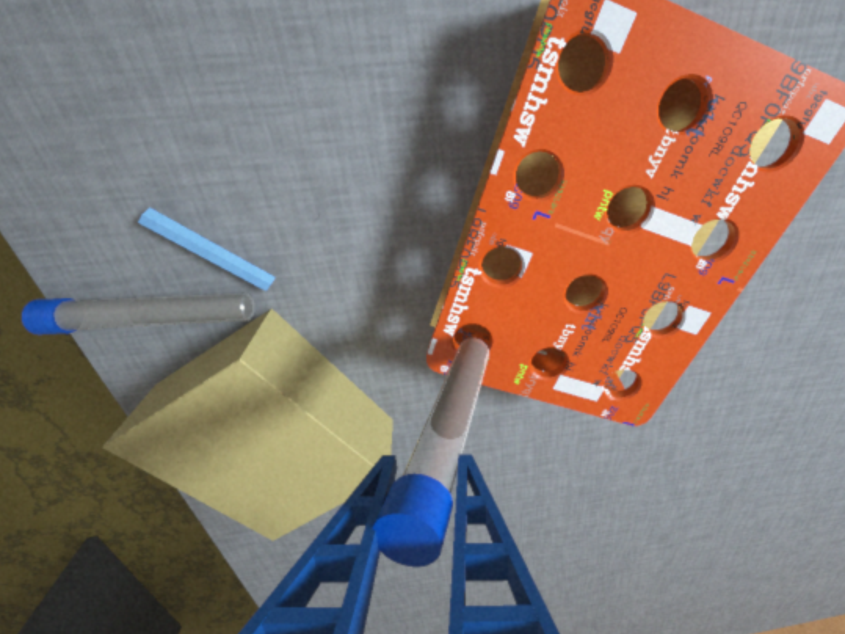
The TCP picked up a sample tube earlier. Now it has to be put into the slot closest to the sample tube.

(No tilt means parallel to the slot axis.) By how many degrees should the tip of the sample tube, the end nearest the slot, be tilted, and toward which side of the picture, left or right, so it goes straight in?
9.7° to the left
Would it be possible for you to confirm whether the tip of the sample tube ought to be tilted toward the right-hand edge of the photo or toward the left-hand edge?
It ought to be tilted toward the left-hand edge.
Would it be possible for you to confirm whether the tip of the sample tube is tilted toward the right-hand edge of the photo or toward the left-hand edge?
It is tilted toward the right-hand edge.
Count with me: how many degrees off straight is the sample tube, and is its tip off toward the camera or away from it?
5.7 degrees, away from the camera.
